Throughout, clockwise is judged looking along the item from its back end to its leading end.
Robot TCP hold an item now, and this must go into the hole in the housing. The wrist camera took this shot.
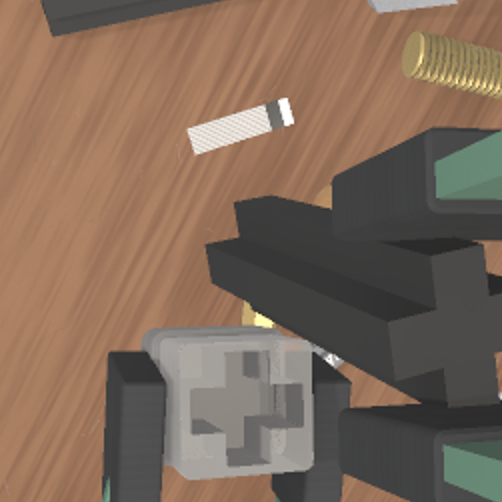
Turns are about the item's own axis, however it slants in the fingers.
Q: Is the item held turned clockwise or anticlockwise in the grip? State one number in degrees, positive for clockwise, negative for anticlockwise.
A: -11.8
